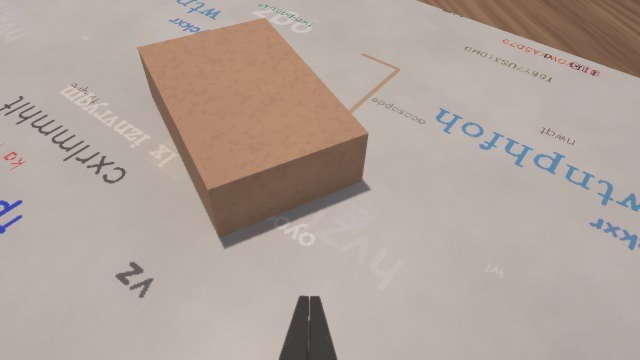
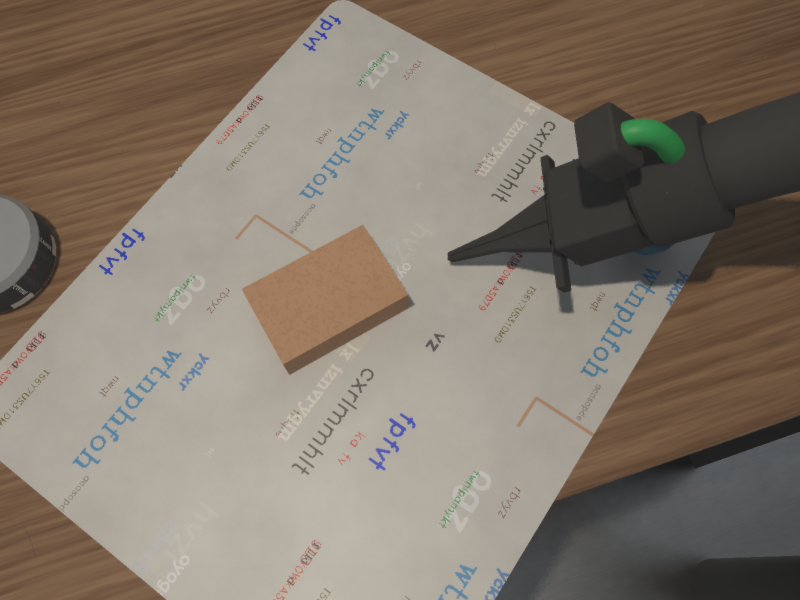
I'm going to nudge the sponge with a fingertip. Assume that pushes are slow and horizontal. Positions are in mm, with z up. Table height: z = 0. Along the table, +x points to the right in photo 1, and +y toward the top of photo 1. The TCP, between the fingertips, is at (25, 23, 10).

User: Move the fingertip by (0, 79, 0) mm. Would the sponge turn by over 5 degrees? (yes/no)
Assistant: yes

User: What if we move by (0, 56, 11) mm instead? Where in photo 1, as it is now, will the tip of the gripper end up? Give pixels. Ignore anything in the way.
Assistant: (311, 153)
